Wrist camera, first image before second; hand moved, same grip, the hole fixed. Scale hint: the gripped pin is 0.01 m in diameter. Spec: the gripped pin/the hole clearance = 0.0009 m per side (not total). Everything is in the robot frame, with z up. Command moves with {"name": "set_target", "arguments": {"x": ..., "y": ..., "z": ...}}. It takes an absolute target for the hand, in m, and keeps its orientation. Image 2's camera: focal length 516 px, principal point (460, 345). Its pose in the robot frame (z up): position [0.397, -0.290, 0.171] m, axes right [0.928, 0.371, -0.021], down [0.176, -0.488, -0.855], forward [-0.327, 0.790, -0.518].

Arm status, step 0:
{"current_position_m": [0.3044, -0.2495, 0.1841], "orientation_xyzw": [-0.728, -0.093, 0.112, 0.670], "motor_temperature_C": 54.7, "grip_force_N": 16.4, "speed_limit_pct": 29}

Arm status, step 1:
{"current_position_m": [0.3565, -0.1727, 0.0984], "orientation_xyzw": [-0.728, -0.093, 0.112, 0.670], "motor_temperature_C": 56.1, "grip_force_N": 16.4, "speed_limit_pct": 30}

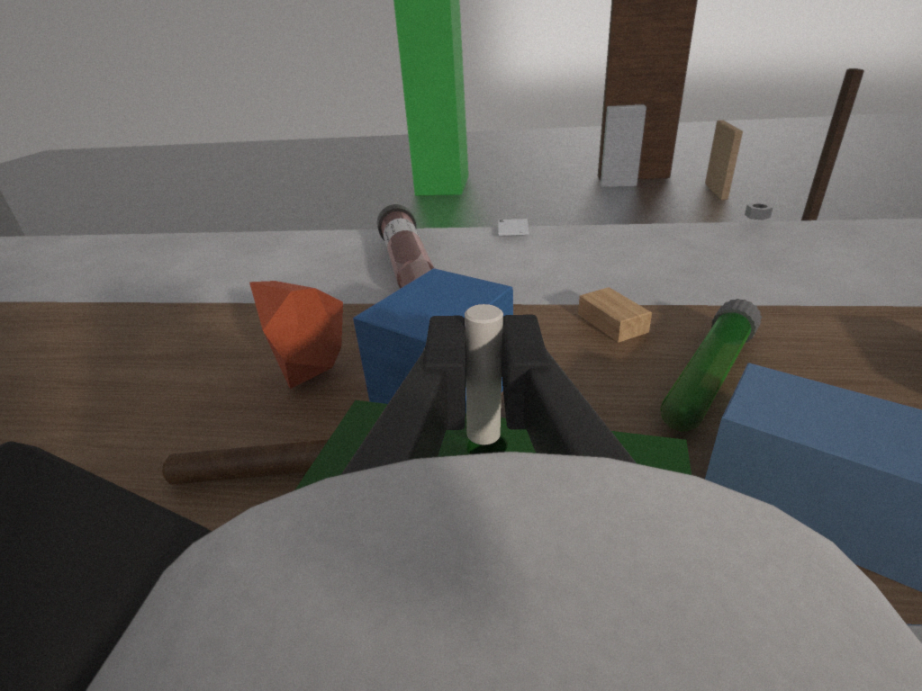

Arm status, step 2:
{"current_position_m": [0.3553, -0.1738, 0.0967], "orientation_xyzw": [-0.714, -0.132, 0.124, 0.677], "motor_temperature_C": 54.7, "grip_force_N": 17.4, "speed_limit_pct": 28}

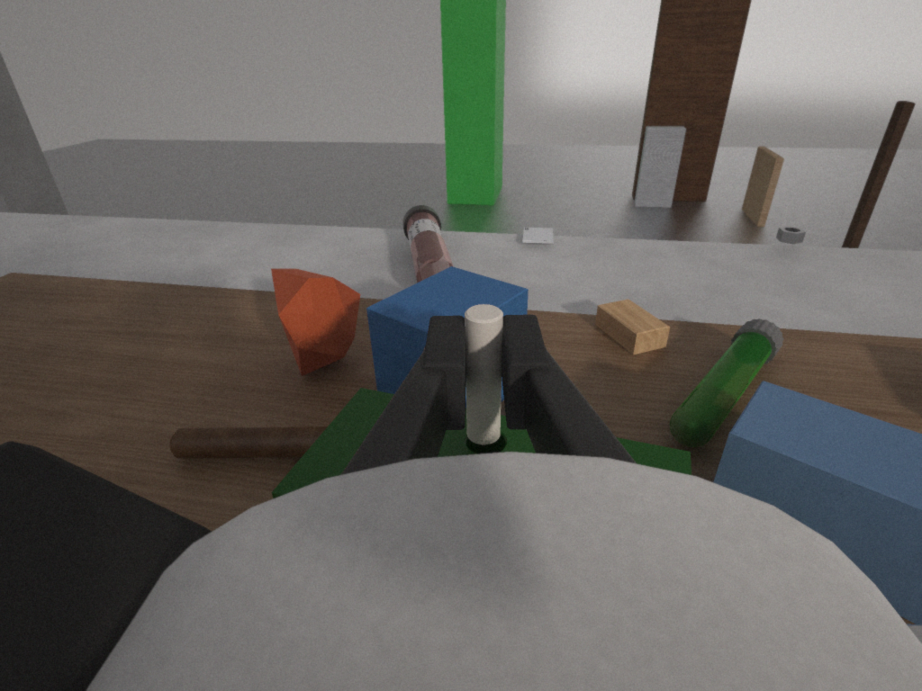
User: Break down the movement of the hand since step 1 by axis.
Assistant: [-0.0012, -0.0011, -0.0017]
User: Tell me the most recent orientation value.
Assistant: [-0.714, -0.132, 0.124, 0.677]
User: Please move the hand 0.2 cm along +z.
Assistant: {"name": "set_target", "arguments": {"x": 0.3553, "y": -0.1738, "z": 0.0987}}
